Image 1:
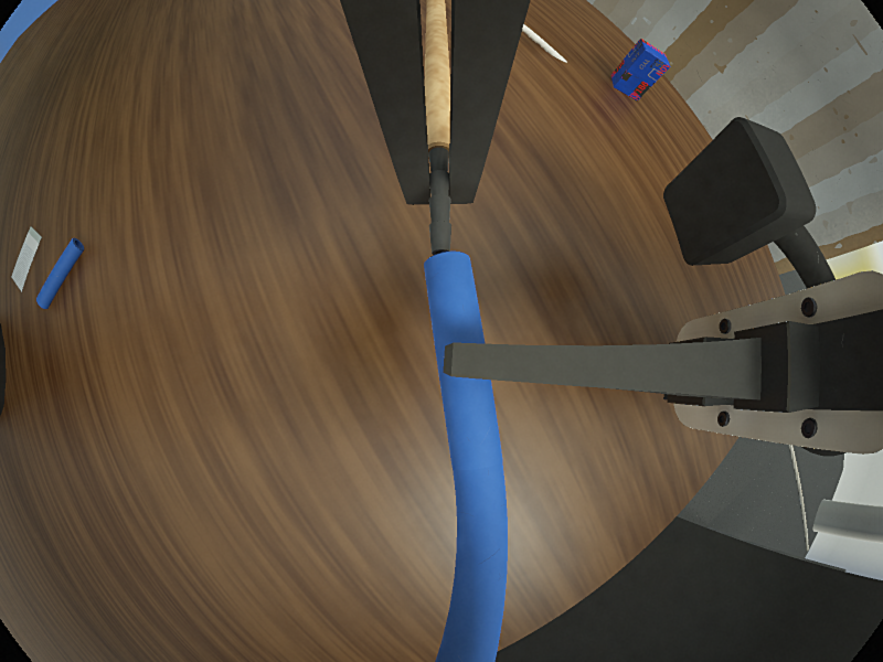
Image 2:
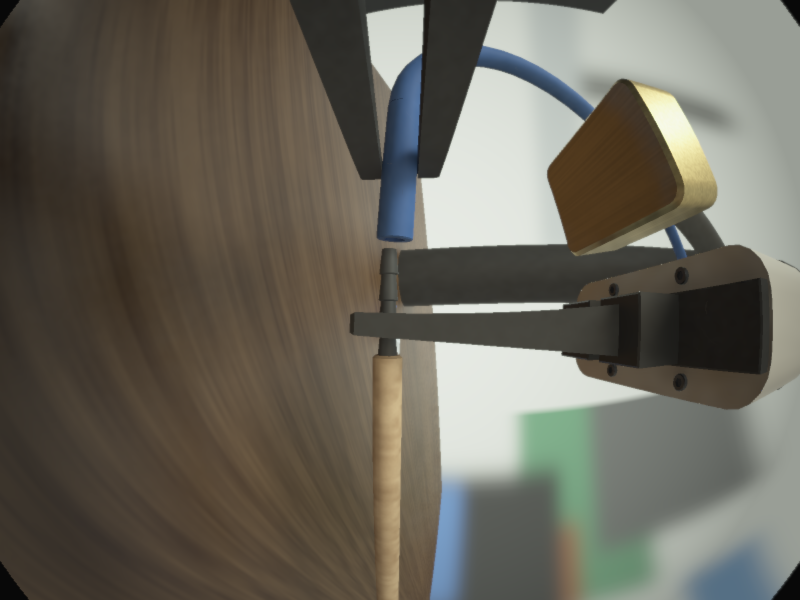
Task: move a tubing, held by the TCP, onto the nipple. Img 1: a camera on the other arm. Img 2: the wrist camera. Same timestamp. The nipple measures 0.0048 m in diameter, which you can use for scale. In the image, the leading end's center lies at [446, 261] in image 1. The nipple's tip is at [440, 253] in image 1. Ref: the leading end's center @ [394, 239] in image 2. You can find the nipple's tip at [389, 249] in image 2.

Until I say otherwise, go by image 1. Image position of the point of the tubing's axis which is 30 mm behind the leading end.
[470, 413]

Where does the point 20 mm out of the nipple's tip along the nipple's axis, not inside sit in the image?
[442, 350]

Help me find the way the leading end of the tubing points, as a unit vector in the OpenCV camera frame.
[-0.14, -0.96, 0.23]

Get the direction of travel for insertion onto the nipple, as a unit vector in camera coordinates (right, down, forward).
[-0.02, -0.98, 0.18]

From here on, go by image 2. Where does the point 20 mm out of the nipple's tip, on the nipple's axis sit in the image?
[390, 179]

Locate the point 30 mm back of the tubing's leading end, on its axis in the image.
[401, 135]

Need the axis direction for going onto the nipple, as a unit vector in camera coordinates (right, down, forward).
[-0.01, 0.99, -0.10]

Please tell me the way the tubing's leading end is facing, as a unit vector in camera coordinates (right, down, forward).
[-0.06, 1.00, 0.02]

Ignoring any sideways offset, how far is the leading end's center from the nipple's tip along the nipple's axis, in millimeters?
2.3 mm

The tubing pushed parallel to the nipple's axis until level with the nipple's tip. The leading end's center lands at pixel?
[394, 248]

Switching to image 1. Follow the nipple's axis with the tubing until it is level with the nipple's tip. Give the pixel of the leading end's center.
[446, 250]

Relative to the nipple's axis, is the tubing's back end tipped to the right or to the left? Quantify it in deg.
right, 7°

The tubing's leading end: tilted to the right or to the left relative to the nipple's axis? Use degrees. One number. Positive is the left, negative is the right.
+7

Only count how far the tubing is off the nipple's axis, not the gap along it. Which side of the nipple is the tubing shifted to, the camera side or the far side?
The camera side, 1.3 mm.

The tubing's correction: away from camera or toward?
Away from the camera.

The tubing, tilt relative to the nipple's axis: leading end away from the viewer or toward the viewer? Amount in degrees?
away, 3°
